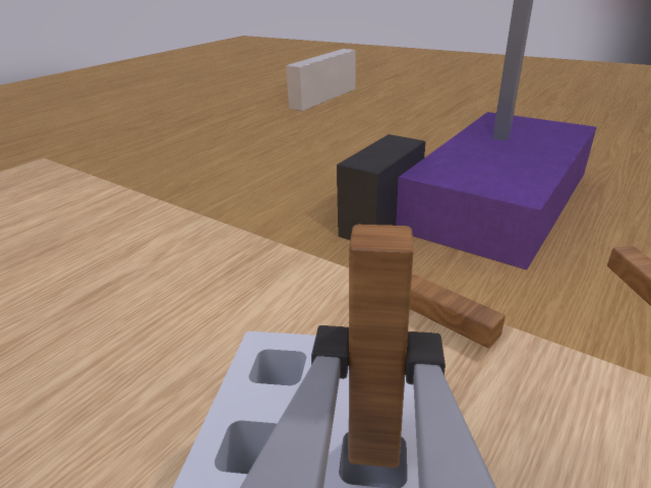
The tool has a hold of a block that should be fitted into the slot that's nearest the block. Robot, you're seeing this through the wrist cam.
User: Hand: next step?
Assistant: It's lined up and straight, so guide it straight in.
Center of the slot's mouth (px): (373,457)
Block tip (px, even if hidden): (374,446)
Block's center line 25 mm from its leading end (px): (376,393)
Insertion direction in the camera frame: [0.02, 0.90, 0.43]
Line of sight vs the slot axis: 40°
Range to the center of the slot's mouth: 19.0 cm
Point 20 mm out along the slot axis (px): (374,416)
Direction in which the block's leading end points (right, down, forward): [0.02, 0.90, 0.43]
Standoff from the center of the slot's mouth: 3 mm
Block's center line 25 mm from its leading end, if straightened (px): (376,393)
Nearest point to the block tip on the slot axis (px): (373,450)
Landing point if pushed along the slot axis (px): (374,453)
